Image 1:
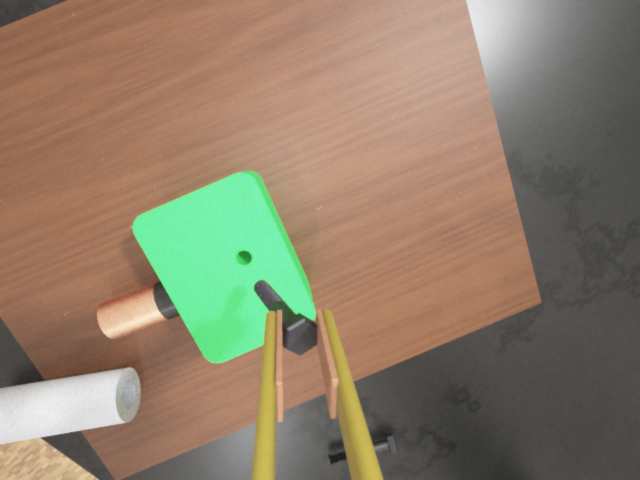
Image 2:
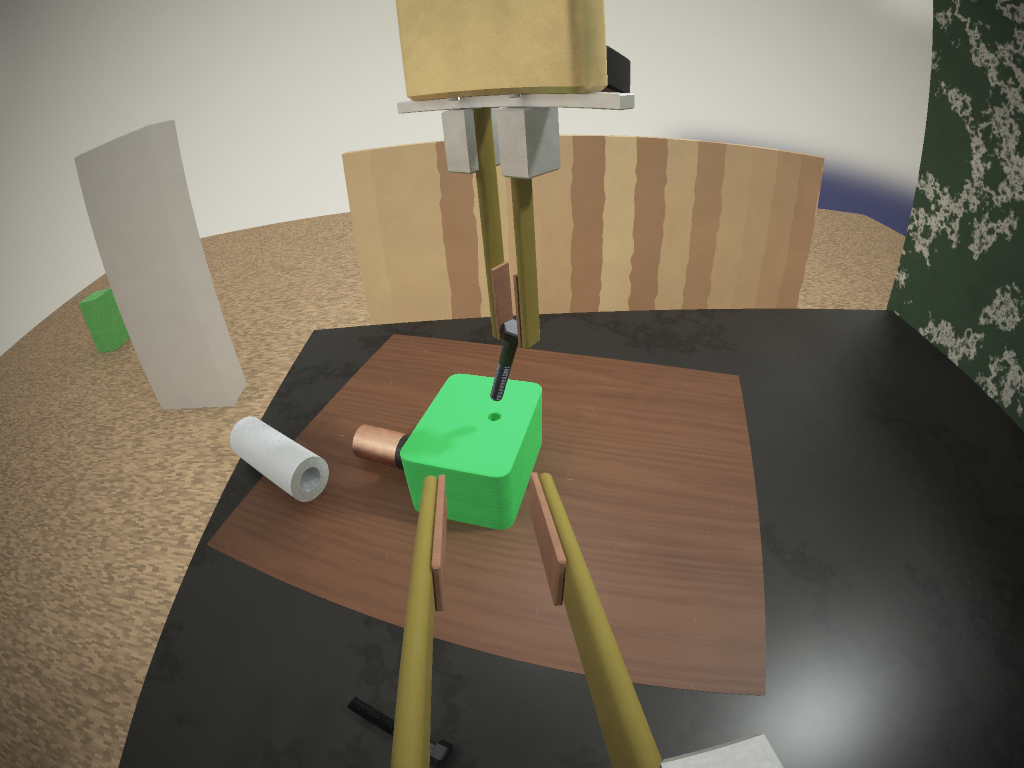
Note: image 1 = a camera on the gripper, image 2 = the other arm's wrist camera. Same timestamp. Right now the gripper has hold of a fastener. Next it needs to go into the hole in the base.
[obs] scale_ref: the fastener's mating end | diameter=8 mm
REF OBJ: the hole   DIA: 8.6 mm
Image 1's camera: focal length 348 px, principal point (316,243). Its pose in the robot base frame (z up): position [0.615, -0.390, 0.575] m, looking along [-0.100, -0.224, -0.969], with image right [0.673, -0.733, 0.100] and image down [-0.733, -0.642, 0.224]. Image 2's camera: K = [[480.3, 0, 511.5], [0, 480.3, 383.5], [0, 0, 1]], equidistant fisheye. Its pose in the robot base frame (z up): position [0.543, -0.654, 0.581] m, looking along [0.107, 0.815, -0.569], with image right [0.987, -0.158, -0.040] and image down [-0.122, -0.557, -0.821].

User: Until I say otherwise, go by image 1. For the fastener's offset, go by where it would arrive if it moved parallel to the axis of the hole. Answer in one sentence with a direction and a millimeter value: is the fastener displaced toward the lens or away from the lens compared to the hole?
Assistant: It is displaced 5 mm away from the lens.
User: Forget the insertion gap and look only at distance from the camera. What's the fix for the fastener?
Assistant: Move it toward the camera.
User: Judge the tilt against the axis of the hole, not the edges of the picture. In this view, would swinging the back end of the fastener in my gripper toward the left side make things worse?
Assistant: No
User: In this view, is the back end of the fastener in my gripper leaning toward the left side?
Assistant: No
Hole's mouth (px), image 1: (243,258)
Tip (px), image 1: (261,286)
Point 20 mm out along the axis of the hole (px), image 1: (239,269)
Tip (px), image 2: (496,396)
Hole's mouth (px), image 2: (494,415)
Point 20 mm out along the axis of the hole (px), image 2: (492,390)
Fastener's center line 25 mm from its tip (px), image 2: (504,367)
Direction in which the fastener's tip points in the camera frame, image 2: [-0.20, 0.67, 0.71]
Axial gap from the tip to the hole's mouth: 2.5 cm
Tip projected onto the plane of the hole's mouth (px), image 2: (498,428)
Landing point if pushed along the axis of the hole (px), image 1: (263,271)
